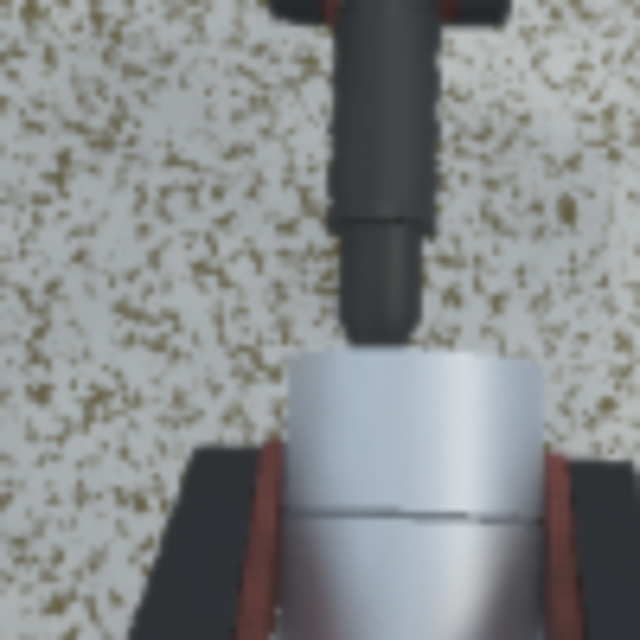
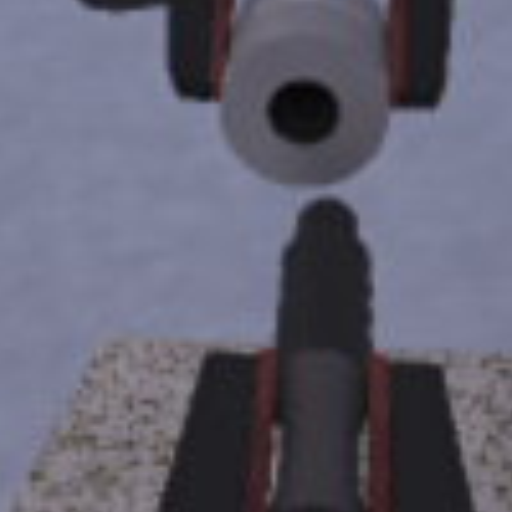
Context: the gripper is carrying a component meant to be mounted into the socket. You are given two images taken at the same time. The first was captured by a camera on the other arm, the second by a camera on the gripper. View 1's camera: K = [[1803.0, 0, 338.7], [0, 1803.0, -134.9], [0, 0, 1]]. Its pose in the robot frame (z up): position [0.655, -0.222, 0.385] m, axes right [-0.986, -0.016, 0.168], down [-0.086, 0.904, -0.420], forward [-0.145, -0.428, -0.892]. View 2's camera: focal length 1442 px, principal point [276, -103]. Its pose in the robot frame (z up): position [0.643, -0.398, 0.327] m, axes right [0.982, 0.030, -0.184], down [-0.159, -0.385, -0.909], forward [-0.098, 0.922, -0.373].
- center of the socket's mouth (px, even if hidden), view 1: [415, 364]
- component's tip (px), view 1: [377, 349]
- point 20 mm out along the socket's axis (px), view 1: [421, 121]
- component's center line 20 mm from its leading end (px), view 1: [384, 128]
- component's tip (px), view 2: [328, 212]
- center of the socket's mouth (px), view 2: [303, 112]
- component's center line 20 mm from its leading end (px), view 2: [324, 318]
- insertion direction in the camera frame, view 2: [0.06, -0.32, 0.95]
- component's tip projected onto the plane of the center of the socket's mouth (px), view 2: [328, 202]
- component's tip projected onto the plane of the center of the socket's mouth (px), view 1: [376, 377]
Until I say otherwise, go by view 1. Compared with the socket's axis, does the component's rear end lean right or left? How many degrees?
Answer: 0 degrees
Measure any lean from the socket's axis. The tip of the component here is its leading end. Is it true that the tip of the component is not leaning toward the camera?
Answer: No
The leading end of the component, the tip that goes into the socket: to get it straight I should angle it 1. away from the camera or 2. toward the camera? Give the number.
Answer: 1
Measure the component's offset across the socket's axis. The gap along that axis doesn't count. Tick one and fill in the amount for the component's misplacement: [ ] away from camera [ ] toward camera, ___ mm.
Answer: Away from camera, 12.1 mm
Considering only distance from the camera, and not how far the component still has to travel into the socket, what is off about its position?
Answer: It is too far from the camera
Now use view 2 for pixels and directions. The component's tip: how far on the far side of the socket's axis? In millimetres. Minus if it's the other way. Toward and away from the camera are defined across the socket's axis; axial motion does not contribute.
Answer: 12.0
